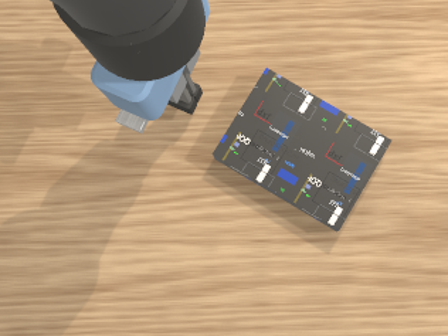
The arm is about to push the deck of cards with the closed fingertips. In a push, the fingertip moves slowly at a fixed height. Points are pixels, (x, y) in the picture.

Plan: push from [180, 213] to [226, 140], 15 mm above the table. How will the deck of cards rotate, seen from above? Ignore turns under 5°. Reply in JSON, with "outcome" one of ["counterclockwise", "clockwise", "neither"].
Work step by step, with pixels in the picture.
In the picture, it goes mostly up.
The center of mass is at [301, 150].
The push's line passes left of the center of mass.
Pushing up, left of the center of mass, turns it clockwise.
Answer: {"outcome": "clockwise"}
